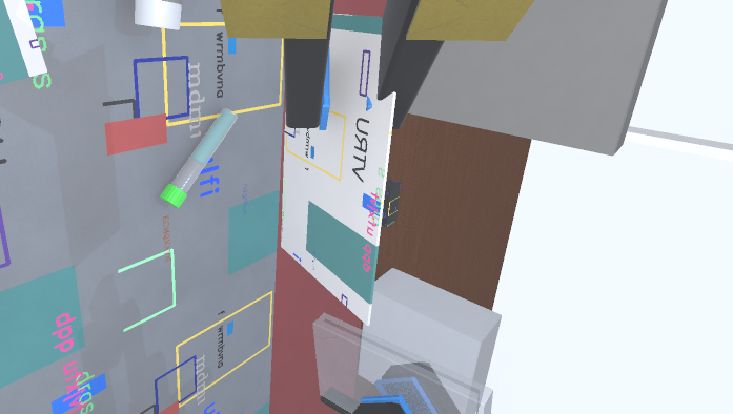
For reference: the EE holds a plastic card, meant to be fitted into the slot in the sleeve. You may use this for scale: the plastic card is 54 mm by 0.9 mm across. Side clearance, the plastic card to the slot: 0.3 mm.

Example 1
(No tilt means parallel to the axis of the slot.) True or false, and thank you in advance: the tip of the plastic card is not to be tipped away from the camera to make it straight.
False
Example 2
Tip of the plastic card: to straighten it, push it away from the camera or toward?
Away
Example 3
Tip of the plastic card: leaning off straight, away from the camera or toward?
Toward
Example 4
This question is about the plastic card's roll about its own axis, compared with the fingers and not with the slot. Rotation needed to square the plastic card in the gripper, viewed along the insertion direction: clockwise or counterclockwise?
Clockwise
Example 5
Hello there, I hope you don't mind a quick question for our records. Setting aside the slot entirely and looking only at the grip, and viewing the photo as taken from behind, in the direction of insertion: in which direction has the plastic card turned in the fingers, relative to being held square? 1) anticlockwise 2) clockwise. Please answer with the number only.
1
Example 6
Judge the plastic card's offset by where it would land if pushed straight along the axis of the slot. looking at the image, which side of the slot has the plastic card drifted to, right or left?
left
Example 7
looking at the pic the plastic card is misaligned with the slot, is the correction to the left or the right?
to the right
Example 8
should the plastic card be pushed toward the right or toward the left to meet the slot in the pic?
toward the right
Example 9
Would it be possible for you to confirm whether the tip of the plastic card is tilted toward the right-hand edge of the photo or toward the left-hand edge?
It is tilted toward the left-hand edge.
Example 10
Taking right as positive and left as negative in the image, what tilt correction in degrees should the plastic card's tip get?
7°
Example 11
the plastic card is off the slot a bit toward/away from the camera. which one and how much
away, 16 mm
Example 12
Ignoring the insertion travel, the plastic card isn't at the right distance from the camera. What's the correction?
Bring it closer to the camera.
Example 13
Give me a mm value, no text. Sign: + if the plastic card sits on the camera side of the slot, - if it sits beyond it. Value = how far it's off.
-16
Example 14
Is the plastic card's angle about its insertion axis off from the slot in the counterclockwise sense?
No.
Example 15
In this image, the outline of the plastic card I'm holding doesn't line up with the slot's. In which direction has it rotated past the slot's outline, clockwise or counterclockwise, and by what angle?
Clockwise, 21°.
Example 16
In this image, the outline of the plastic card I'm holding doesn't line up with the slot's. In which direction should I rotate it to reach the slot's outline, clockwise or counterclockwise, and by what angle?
Counterclockwise, 21°.
